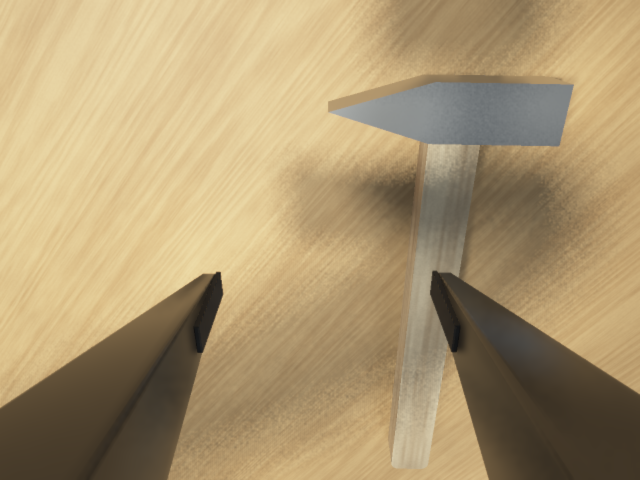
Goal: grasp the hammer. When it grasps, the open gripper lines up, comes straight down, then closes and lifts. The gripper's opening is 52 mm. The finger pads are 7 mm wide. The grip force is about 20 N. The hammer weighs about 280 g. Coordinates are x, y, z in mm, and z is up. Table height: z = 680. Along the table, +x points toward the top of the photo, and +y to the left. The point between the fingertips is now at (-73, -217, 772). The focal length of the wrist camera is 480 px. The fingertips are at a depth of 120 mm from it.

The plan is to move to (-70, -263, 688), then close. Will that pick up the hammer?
Yes

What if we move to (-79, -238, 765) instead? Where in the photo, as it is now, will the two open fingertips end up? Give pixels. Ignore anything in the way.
(308, 289) and (503, 288)

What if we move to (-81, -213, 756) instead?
(224, 278) and (404, 277)

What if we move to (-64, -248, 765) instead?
(348, 237) and (554, 236)

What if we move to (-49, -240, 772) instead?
(315, 190) and (545, 189)

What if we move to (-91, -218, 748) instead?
(248, 294) and (415, 293)

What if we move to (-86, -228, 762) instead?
(273, 303) and (460, 302)

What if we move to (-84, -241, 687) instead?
(321, 200) and (445, 199)
